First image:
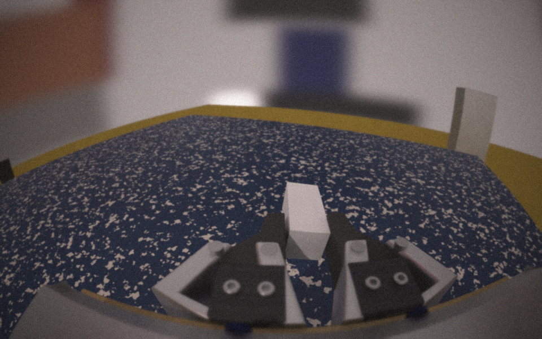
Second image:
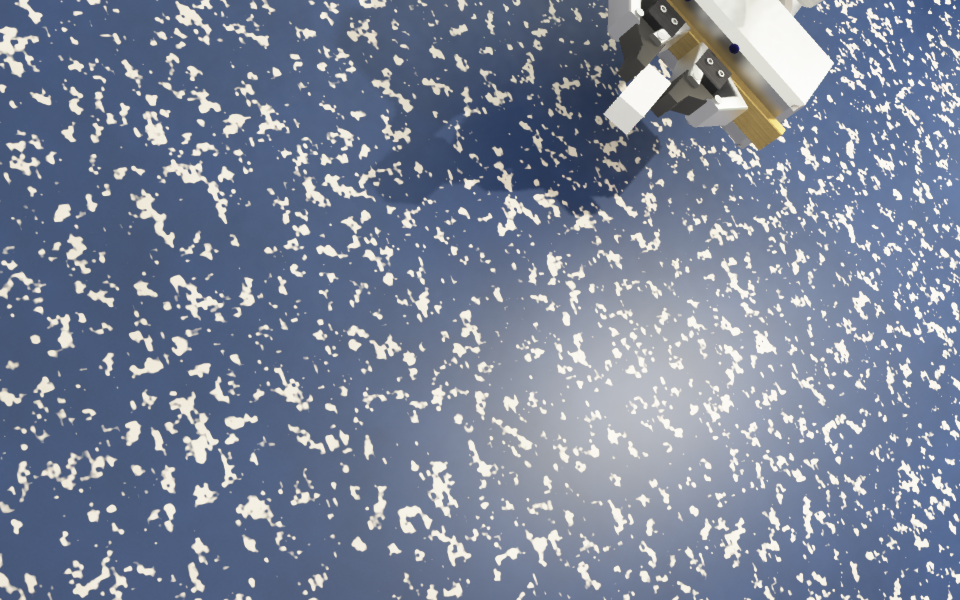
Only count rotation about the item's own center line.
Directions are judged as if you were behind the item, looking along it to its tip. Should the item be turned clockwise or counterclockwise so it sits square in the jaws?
counterclockwise

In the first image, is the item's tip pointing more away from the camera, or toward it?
away
